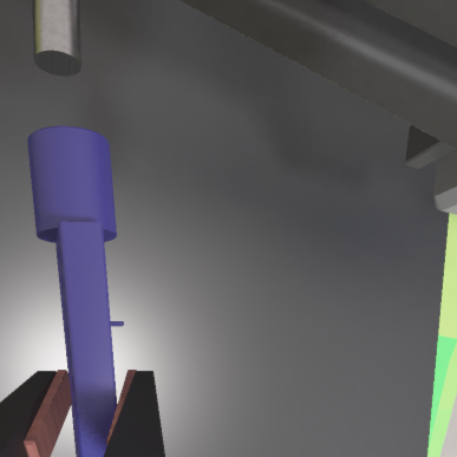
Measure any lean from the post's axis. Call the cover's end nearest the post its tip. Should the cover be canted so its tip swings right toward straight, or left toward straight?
Right
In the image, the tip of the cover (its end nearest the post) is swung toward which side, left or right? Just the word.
left
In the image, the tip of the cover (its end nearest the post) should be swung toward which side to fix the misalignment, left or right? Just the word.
right
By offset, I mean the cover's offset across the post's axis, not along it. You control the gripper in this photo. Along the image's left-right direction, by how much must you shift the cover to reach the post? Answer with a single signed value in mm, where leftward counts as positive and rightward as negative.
+1.5 mm
